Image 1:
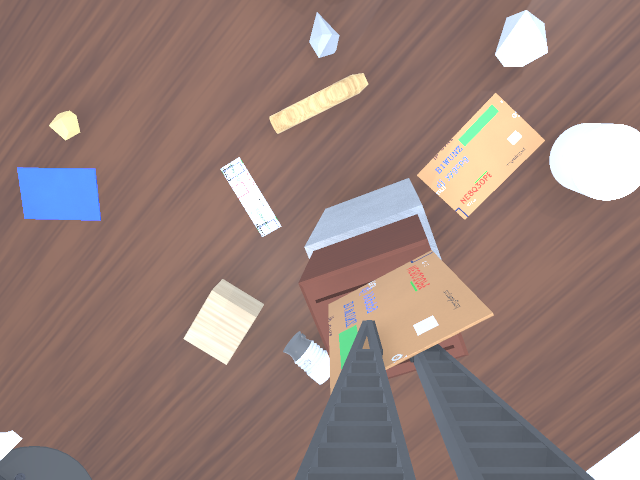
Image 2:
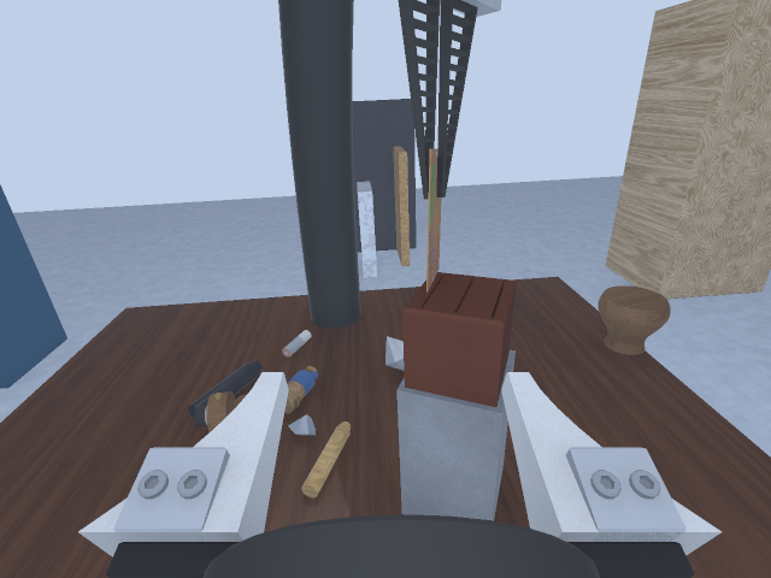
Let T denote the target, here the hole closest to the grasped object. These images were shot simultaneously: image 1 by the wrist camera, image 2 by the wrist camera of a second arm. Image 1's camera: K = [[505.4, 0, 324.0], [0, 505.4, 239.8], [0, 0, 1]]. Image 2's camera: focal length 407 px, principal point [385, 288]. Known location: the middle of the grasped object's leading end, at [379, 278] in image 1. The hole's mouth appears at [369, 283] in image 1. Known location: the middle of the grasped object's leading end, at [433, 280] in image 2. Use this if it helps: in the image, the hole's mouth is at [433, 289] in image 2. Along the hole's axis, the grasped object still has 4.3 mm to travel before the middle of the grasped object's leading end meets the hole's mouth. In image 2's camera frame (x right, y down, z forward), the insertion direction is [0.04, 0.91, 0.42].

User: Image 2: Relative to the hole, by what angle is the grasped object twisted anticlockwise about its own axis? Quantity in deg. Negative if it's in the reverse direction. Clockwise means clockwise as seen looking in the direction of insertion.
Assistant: 7

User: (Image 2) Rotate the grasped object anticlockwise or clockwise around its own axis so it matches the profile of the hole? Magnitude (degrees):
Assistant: Clockwise, 7°

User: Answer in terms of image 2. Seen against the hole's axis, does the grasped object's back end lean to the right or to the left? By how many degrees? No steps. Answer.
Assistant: Right, 1°

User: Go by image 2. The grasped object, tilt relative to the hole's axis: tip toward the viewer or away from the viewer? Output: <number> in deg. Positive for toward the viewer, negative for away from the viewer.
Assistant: 6

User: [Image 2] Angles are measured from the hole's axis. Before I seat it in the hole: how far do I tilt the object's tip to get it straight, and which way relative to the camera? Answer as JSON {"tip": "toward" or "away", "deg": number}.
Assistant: {"tip": "away", "deg": 6}

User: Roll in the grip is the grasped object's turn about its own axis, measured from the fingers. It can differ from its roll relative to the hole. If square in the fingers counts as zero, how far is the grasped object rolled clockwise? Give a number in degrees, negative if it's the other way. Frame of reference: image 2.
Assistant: -29

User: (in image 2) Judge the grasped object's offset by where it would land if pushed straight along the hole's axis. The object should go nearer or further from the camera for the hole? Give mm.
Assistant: Nearer, 6.6 mm.
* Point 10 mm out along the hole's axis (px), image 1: [368, 290]
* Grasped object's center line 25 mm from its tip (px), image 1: [386, 294]
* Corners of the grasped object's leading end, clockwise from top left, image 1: [330, 302], [428, 251], [429, 253], [331, 304]
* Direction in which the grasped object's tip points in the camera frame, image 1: [0.00, -0.19, 0.98]
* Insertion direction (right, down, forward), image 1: [0.10, -0.24, 0.97]
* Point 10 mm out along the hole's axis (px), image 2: [433, 276]
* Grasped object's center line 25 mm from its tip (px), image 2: [434, 244]
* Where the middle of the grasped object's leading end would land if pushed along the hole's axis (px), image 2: [433, 285]
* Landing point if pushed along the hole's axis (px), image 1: [379, 275]

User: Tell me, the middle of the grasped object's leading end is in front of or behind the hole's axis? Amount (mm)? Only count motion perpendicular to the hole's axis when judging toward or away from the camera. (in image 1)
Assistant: In front, 4.3 mm

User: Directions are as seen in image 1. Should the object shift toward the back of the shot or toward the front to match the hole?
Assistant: Toward the back

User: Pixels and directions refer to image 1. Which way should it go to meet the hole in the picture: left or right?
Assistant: Left

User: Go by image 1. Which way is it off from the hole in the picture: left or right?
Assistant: Right

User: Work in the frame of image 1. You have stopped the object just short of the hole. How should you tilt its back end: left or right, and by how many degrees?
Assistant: Left, 6°
